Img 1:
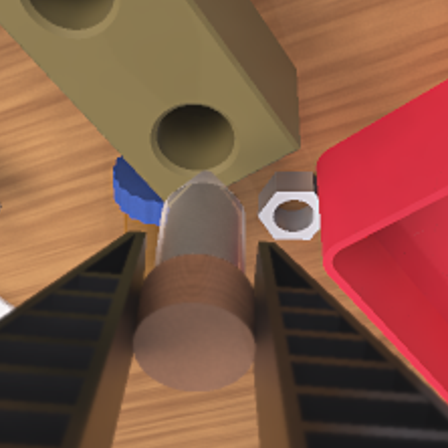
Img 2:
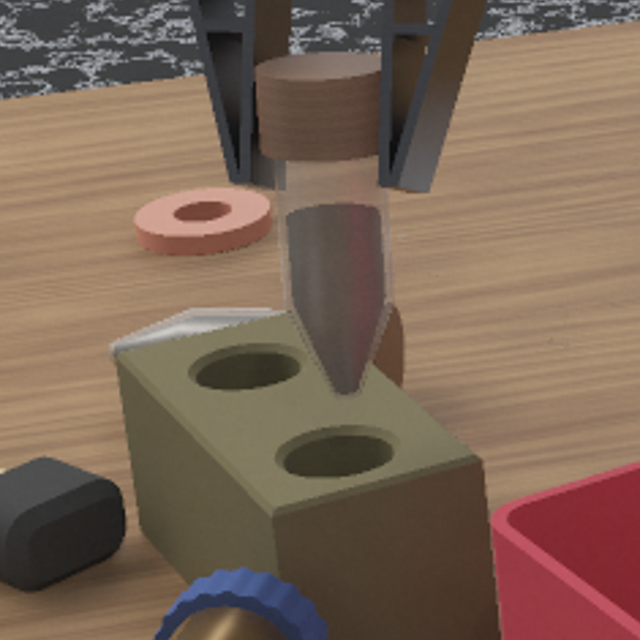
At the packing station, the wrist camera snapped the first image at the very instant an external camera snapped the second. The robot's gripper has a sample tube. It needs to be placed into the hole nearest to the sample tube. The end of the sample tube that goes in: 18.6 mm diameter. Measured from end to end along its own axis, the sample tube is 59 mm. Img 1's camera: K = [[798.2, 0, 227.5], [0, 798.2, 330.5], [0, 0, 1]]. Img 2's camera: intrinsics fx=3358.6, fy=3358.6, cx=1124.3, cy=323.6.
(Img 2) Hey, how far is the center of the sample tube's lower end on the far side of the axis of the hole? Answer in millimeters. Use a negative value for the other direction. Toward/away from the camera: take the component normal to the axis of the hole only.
-3

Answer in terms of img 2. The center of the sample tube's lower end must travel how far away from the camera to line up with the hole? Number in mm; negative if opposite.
3

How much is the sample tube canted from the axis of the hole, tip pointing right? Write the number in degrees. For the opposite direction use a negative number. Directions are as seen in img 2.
-2.3

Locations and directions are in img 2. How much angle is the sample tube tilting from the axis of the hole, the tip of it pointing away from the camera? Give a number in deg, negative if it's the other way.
-6.0

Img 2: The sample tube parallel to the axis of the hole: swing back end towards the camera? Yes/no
Yes

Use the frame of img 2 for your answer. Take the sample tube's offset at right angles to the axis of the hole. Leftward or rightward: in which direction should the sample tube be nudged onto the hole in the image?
Leftward

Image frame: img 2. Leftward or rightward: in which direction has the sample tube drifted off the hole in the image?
Rightward
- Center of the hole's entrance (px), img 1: [195, 142]
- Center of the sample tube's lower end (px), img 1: [206, 179]
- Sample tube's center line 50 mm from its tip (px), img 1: [196, 318]
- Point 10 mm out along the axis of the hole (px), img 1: [192, 167]
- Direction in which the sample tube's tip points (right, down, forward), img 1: [0.02, -0.67, 0.74]
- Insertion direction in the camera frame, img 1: [0.03, -0.75, 0.66]
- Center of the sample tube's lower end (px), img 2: [346, 395]
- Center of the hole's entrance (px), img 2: [338, 451]
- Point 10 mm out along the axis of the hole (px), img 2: [331, 399]
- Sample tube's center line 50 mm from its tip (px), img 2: [325, 115]
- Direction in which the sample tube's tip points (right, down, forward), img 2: [0.00, 0.96, 0.29]
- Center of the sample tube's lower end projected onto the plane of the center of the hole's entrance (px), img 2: [353, 456]
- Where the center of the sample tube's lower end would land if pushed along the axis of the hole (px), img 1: [208, 149]

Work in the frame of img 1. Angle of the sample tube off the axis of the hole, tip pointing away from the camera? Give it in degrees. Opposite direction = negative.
6.4

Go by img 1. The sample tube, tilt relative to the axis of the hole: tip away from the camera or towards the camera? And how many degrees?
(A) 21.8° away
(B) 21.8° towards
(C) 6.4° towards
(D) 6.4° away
D

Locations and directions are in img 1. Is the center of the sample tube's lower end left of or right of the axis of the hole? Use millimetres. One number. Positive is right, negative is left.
3

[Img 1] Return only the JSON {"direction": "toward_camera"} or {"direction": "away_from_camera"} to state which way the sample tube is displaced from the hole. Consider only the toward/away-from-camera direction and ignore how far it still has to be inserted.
{"direction": "away_from_camera"}

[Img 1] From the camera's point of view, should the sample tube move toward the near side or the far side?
Toward the near side.
